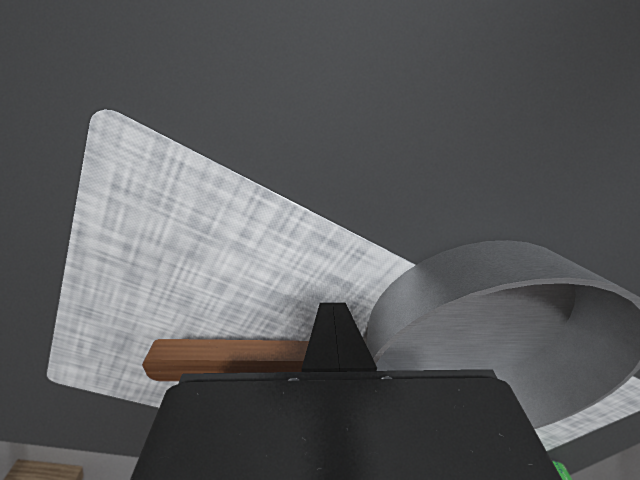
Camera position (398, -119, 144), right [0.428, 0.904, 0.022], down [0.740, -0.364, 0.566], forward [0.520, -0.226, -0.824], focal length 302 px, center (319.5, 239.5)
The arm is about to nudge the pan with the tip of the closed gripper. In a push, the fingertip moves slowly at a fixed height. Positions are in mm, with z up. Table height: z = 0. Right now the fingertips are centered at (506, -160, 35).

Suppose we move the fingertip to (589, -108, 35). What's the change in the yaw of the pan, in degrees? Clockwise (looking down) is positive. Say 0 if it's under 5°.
0

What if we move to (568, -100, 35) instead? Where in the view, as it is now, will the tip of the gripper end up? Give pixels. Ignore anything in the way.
(471, 338)

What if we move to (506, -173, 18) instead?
(310, 289)

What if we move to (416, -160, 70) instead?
(199, 186)

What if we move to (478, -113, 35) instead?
(405, 228)

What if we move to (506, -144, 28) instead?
(359, 285)

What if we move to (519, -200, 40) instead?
(275, 348)

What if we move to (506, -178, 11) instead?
(302, 283)
